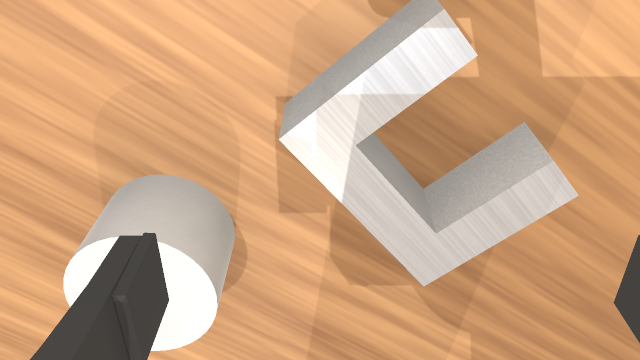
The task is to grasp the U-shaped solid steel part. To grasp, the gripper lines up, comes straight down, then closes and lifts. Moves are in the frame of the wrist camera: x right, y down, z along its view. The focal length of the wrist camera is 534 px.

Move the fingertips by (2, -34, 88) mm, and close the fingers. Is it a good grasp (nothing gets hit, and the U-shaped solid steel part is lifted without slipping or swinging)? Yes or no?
Yes

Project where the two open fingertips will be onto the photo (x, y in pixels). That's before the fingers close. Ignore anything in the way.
(249, 117) and (475, 116)

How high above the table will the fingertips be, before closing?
10 mm

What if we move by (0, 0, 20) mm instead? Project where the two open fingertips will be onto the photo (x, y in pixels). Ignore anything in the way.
(193, 250) and (565, 251)

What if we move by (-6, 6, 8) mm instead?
(141, 296) and (563, 299)

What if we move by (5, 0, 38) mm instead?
(232, 240) and (551, 241)

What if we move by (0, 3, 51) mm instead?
(222, 246) and (509, 247)

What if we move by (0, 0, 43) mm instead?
(215, 237) and (521, 238)
